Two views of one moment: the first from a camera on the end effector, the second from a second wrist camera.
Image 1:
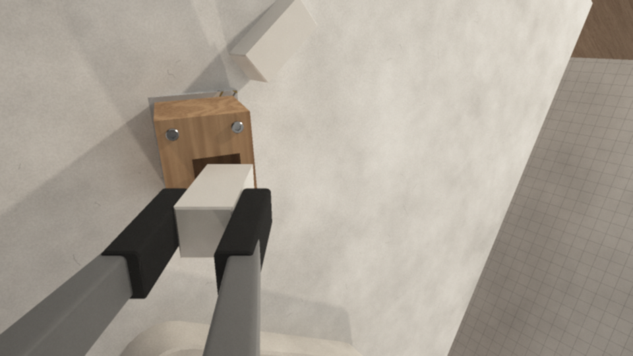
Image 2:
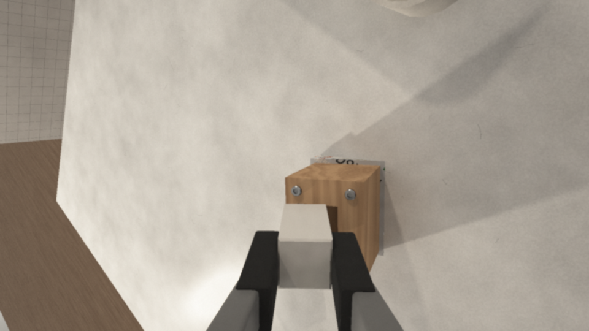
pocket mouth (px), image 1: (219, 178)
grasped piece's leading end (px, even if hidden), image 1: (232, 184)
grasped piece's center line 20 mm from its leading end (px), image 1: (220, 206)
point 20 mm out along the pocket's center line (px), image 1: (226, 196)
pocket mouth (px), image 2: (317, 225)
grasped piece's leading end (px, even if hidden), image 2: (304, 223)
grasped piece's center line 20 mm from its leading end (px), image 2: (304, 241)
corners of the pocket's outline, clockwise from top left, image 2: (297, 203), (337, 206), (338, 247), (298, 242)
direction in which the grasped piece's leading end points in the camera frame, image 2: [0.03, -0.18, 0.98]
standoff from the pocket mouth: 0.0044 m
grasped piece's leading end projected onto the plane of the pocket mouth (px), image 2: (308, 220)
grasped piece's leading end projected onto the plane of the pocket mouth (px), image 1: (230, 180)
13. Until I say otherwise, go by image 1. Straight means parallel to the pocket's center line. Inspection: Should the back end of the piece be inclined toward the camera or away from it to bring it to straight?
The back end should be inclined 6.4° away from the camera.
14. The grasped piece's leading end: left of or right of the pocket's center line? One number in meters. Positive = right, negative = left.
0.0035
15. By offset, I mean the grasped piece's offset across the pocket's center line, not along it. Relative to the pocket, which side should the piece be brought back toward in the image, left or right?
Left
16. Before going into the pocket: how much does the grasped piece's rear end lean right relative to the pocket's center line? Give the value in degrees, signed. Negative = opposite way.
-19.3
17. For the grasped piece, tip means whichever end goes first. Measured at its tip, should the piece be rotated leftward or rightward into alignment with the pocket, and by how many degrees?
Leftward, 19.3°
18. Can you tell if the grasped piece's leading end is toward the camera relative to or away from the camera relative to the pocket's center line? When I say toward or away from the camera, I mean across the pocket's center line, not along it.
away
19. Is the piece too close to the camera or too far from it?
Too far
